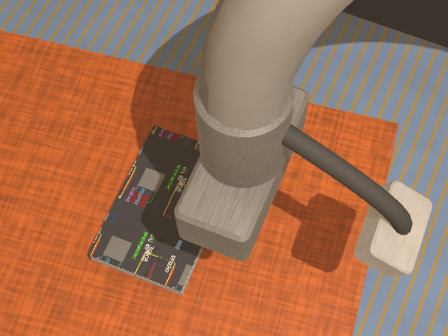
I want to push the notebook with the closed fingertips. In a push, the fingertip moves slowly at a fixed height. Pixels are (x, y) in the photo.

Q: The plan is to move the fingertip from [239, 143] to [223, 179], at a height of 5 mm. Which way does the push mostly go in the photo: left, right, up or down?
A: down

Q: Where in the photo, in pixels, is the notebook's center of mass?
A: [167, 206]

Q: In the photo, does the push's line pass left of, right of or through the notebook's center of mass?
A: Right of it

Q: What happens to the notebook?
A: It slides, and turns clockwise by about 10° (seen from above).
